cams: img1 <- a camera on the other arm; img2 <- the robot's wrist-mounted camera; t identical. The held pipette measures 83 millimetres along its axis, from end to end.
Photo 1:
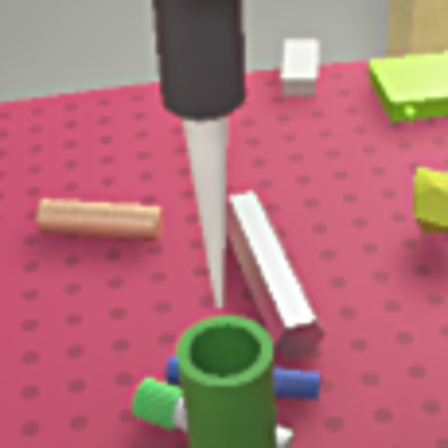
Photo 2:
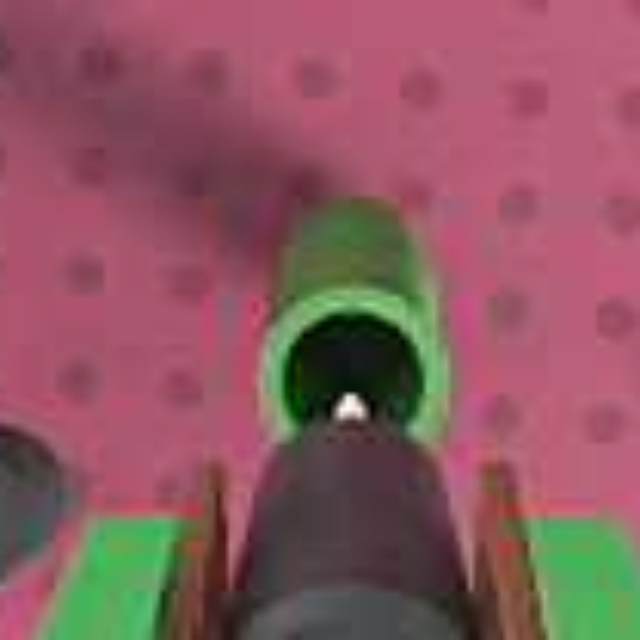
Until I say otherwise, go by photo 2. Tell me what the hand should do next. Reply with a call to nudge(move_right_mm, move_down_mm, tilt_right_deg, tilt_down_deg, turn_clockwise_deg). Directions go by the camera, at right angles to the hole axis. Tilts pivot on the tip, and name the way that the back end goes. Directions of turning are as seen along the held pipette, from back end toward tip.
nudge(0.2, 0.1, 0, 0, 0)
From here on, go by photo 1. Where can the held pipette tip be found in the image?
(220, 305)
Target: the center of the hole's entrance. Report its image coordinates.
(224, 350)
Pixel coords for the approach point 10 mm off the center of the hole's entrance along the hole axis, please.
(220, 310)
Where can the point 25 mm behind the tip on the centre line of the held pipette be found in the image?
(210, 188)
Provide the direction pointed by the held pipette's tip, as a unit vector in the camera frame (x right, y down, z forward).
[-0.03, 0.75, 0.66]
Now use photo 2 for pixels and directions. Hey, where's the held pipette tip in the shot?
(351, 402)
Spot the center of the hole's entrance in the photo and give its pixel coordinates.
(352, 382)
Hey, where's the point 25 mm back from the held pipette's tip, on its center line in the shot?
(351, 460)
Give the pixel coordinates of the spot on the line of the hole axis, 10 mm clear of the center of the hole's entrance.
(352, 400)
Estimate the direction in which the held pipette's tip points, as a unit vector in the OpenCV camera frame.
[0.00, -0.05, 1.00]
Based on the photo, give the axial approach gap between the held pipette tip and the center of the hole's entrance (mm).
11.3
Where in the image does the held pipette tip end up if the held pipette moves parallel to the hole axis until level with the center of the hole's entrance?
(351, 381)
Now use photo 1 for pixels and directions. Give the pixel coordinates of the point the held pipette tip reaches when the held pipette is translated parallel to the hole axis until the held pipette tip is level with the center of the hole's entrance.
(224, 350)
